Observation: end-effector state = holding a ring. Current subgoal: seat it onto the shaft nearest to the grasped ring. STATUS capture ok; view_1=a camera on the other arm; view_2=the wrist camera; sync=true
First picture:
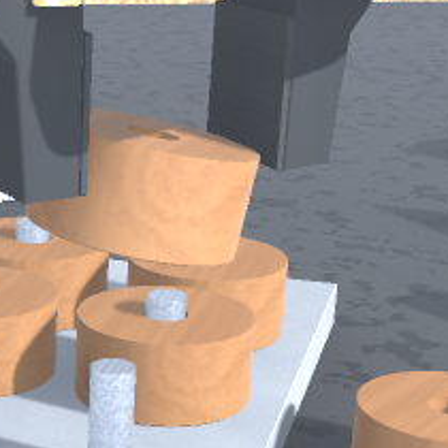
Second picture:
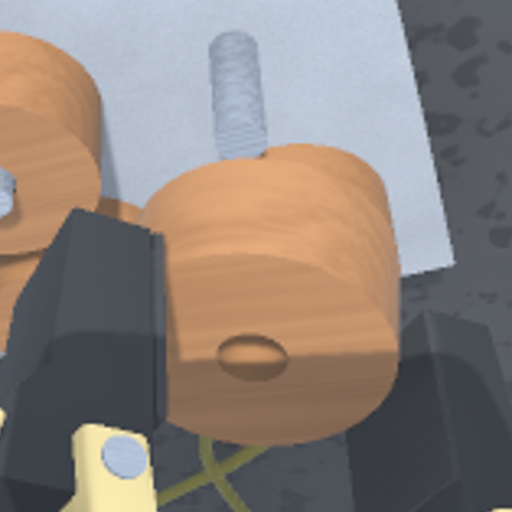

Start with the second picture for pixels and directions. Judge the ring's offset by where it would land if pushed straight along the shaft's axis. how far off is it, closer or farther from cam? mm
closer, 2.9 mm
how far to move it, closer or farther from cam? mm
farther, 2.9 mm
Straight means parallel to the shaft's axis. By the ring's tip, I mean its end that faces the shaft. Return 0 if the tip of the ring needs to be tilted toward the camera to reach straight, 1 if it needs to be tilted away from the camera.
0
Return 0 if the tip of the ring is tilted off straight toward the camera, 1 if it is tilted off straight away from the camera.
1
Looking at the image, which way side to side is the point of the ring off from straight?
Right
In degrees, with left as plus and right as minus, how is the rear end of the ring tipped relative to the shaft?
+8.3°
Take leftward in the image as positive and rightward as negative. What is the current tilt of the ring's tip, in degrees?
-8.3°
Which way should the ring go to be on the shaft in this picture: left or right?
left
